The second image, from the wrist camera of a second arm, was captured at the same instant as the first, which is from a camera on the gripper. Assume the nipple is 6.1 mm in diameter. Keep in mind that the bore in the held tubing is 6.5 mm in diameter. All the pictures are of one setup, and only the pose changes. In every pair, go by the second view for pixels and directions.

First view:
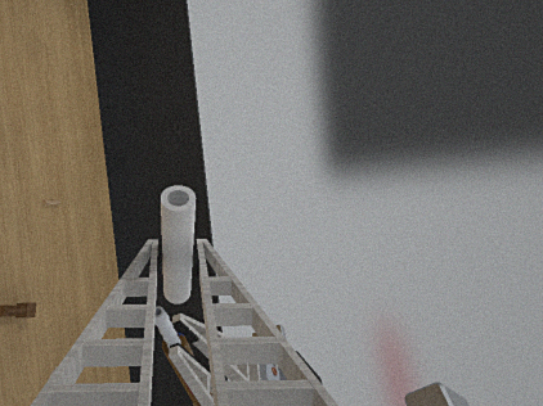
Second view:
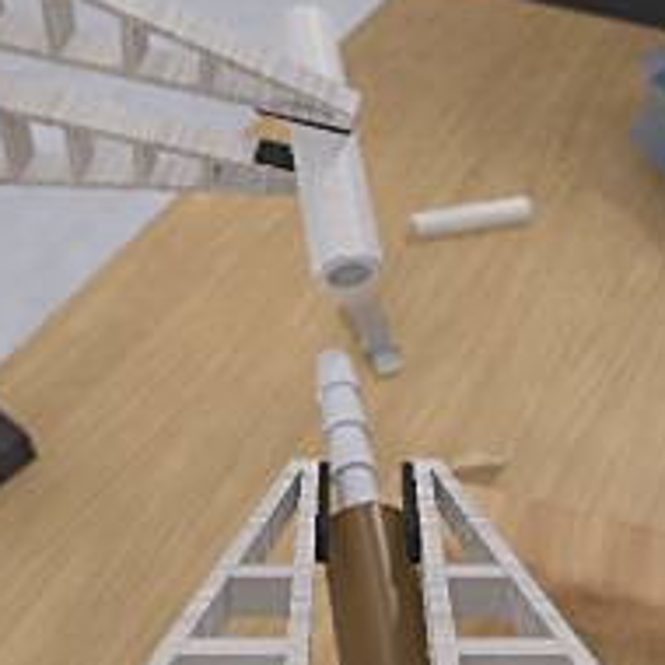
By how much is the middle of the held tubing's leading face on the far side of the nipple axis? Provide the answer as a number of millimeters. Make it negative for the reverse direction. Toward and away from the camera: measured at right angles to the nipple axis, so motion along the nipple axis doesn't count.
-9
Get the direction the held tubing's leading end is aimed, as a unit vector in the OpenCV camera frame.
[0.16, 0.80, -0.58]
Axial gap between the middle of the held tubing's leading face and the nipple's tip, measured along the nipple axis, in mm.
7 mm

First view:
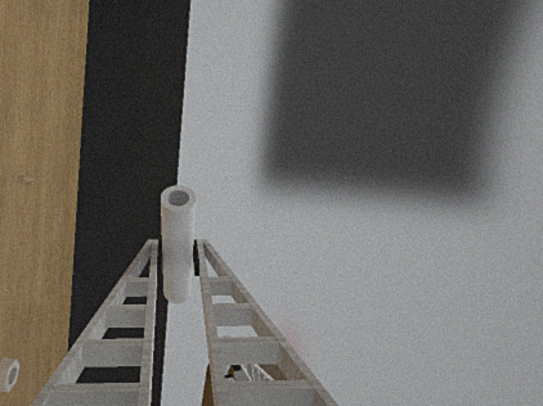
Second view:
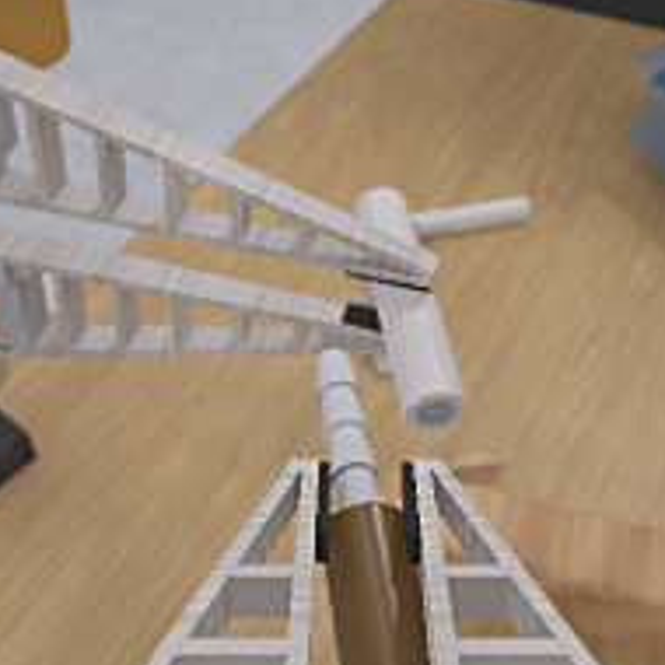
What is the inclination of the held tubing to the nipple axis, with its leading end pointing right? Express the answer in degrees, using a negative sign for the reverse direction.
0.0
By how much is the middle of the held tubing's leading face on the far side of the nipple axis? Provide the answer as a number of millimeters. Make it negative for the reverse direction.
21
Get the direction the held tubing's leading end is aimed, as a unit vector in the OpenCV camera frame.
[0.15, 0.64, -0.75]
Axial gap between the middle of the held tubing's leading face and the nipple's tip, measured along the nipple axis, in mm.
3 mm

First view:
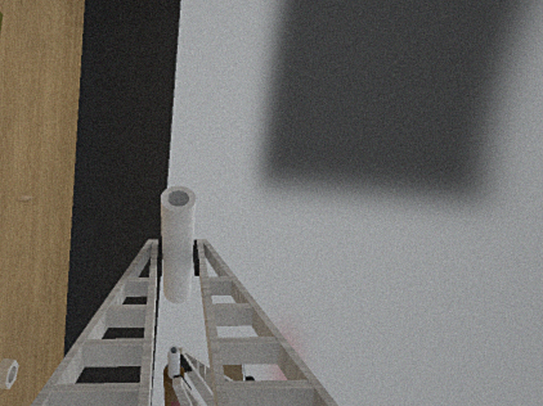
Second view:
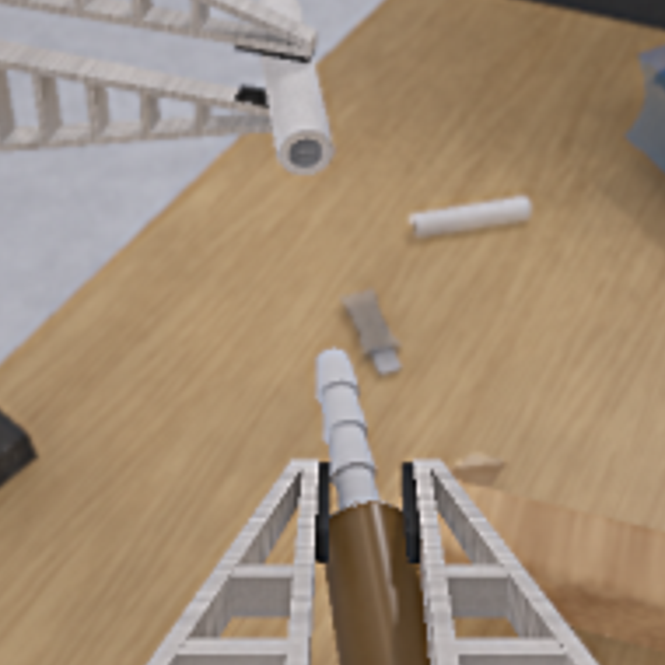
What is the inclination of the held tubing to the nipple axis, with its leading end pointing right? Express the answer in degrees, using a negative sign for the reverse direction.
0.0
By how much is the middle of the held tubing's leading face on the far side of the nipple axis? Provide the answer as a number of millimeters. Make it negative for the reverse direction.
-1
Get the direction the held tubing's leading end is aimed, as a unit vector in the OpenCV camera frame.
[0.15, 0.64, -0.75]
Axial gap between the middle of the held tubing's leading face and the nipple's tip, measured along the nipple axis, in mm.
50 mm

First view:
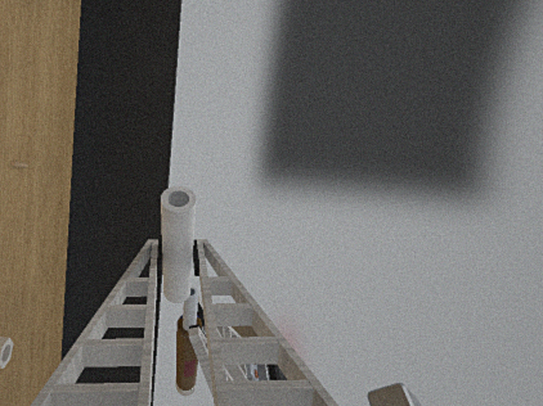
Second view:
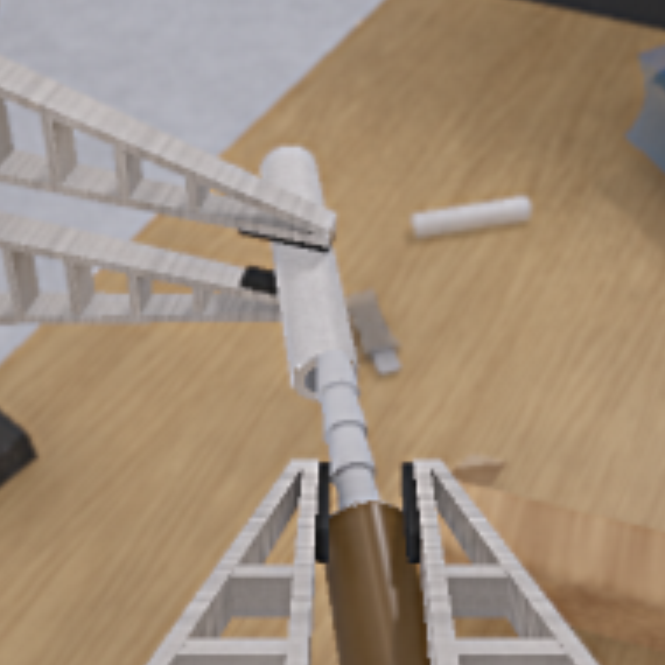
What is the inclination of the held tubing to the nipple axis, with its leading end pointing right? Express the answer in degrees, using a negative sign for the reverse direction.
0.0
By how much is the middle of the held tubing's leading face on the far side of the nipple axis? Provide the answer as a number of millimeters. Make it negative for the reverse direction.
5
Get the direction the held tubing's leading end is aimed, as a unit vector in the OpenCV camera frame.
[0.15, 0.64, -0.75]
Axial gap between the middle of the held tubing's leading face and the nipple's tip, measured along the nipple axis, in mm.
1 mm
